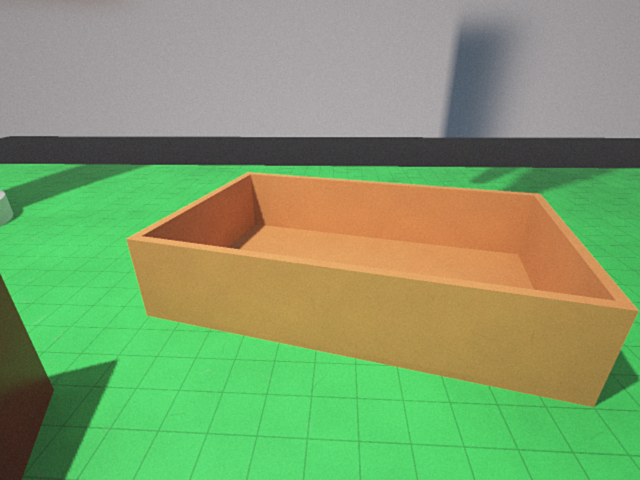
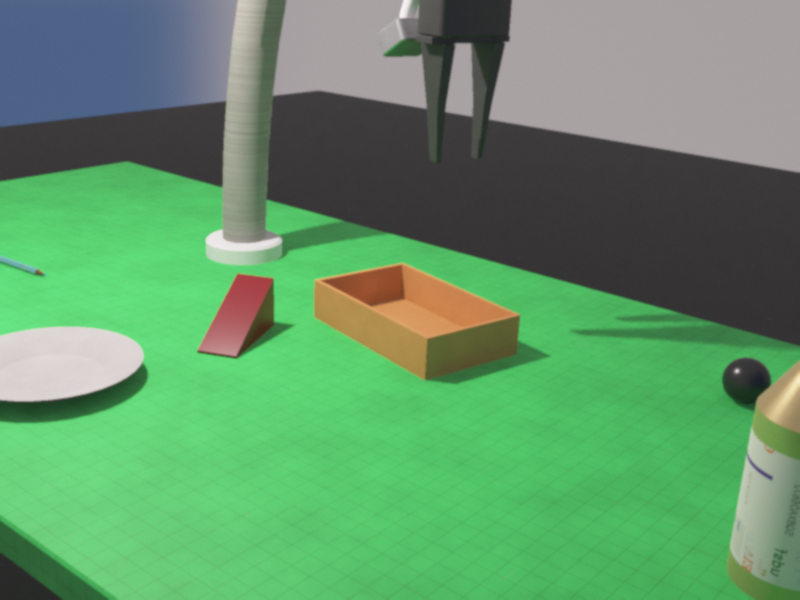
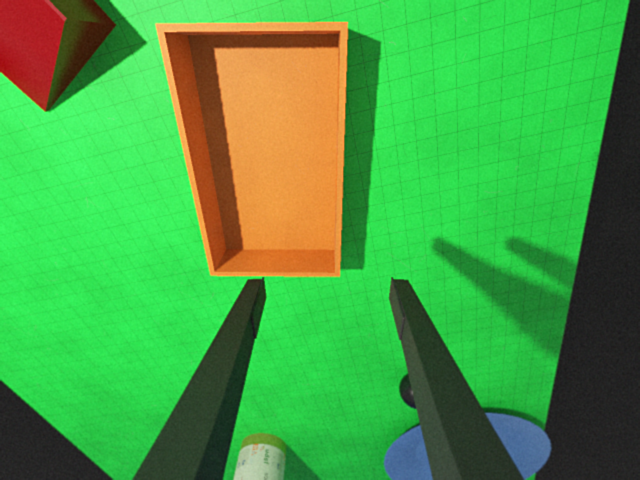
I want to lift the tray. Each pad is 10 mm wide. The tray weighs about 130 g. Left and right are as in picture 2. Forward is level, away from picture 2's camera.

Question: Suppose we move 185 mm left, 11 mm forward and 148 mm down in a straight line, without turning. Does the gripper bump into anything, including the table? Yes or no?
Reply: Yes
